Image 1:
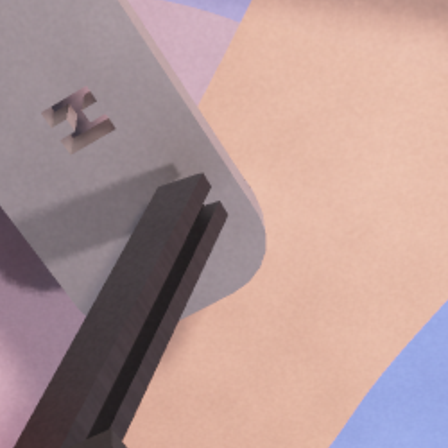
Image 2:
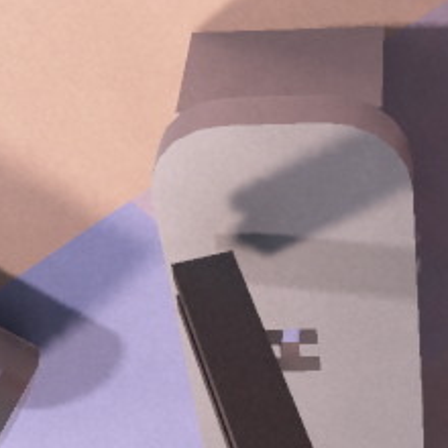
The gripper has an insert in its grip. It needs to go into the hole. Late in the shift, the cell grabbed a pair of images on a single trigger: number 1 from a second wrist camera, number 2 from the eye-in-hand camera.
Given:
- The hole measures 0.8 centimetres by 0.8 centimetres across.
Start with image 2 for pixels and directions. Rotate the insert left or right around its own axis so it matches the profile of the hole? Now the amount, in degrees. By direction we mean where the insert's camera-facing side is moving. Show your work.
Across its leading end, its midline runs from [174, 287] to [234, 273]
Matched to the hole, that would run from [174, 288] to [234, 272]
So it's rolled about 2° right
=> Left, 2 degrees

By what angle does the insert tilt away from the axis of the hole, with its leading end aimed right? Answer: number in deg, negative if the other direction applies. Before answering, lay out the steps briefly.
Leading end at [204, 280]
20 mm back along its center line: [246, 388]
If it were straight, that would be at [187, 393]
The difference has a component of 57.9 px right
At about 8.63 px/mm, that's 57.9 / 8.63 = 6.7 mm
Its tail end leans asin(6.7 / 20) = 20° that way, so its leading end points left
=> -20

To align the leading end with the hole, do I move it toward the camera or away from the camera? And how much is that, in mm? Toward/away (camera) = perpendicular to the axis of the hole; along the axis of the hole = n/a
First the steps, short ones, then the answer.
Image 2: leading end at [204, 280], hole at [289, 350]
Image 1: leading end at [193, 200], hole at [78, 120]
Let g be the gap along the axis, d the offset away from image 2's camera, and s the offset to the right in image 2
s ≈ -12.1 mm
In image 2 it looks -8.0 mm out along the axis: 0.69 g + 0.72 d + 0.03 s = -8.0
In image 1 it looks 9.2 mm out along the axis: 0.4 g - 0.8 d + 0.45 s = 9.2
Solving: g = 5.3 mm, d = -15.7 mm
=> Away, 15.7 mm

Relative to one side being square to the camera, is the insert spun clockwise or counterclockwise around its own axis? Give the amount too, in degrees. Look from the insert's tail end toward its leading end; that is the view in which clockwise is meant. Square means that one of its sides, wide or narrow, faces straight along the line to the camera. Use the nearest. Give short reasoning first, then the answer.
Across its leading end, its midline runs from [174, 287] to [234, 273]
Square to the camera, that would run from [175, 291] to [234, 269]
So it's rolled about 10° clockwise
=> Clockwise, 10 degrees
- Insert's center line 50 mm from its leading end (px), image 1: [70, 440]
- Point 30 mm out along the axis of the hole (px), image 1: [64, 216]
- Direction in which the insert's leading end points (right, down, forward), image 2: [-0.34, -0.68, 0.66]
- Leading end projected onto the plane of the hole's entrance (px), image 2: [209, 253]
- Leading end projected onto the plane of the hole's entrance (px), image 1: [192, 184]

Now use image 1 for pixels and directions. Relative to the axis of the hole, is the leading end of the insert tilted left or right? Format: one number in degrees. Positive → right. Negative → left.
17

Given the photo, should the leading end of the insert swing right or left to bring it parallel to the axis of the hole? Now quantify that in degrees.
Left, 17 degrees
